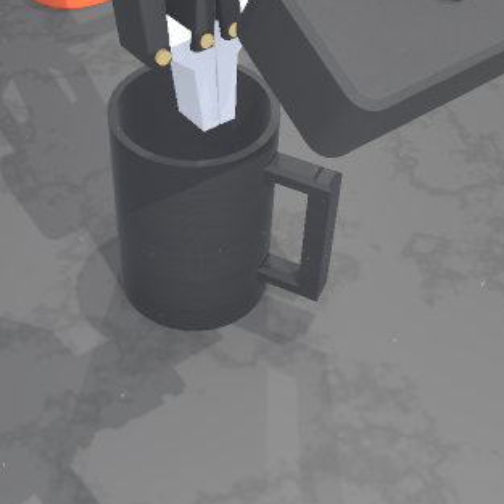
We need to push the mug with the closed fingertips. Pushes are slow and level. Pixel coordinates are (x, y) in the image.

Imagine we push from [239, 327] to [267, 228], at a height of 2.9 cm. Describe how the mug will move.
It slides, and turns counterclockwise by about 45° (seen from above).

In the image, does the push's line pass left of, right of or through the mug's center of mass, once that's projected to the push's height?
Right of it

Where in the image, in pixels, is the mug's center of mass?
[207, 210]

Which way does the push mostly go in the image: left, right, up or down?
up
